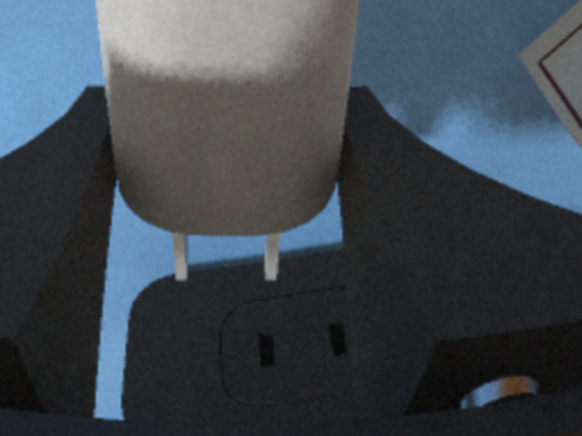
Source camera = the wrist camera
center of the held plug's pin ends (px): (226, 264)
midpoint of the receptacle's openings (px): (302, 344)
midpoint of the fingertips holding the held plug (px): (227, 107)
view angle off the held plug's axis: 38°
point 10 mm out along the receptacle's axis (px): (296, 314)
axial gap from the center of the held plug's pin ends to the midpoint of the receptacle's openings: 30 mm
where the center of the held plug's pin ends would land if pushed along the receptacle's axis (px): (256, 364)
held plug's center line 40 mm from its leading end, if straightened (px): (161, 39)

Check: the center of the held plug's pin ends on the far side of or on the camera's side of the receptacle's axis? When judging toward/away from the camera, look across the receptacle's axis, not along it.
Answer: camera's side

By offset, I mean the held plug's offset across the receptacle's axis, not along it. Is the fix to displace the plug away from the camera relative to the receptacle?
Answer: Yes

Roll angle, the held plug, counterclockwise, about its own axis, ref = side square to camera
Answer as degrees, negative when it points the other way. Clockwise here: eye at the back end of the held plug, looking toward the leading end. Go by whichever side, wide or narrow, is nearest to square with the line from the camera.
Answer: 0

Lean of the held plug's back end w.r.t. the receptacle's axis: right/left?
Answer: right

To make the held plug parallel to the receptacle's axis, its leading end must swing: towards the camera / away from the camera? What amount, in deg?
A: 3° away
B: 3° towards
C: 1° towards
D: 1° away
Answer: B
